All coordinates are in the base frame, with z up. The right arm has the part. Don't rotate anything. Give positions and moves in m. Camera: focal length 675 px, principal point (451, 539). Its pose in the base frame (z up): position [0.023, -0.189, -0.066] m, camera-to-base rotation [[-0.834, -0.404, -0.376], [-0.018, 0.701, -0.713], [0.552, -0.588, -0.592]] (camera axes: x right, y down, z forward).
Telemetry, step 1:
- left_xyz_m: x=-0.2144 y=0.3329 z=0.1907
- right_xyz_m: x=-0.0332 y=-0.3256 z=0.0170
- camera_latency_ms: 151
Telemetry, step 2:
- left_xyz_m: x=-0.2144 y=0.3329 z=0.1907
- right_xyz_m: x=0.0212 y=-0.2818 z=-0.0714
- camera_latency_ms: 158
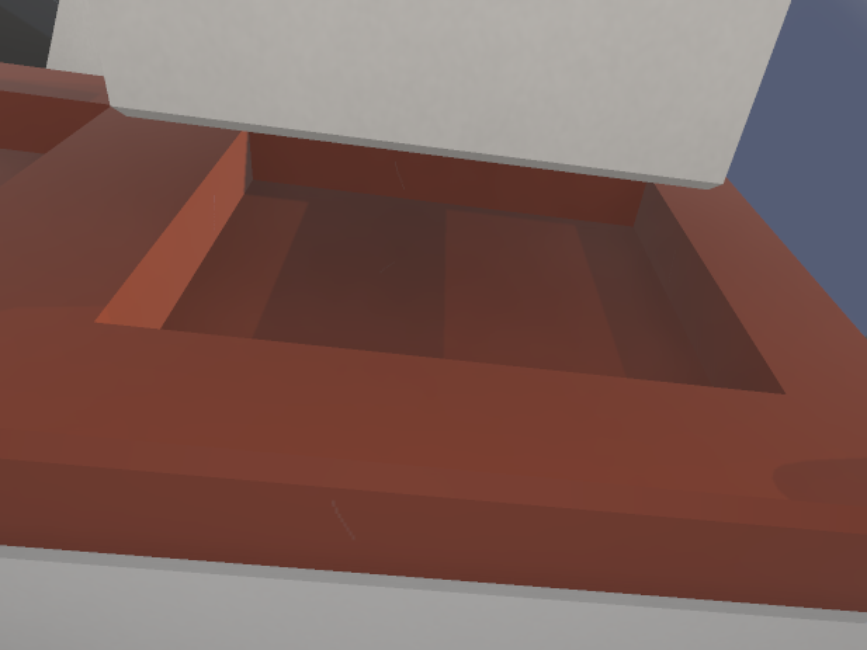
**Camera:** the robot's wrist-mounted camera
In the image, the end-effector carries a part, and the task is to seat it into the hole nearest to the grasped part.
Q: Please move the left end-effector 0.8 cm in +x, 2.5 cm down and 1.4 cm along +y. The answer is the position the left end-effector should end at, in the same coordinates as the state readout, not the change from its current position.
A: x=-0.2064 y=0.3469 z=0.1657
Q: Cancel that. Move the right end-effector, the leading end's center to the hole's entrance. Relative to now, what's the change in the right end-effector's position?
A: x=-0.0081 y=0.0151 z=-0.0073
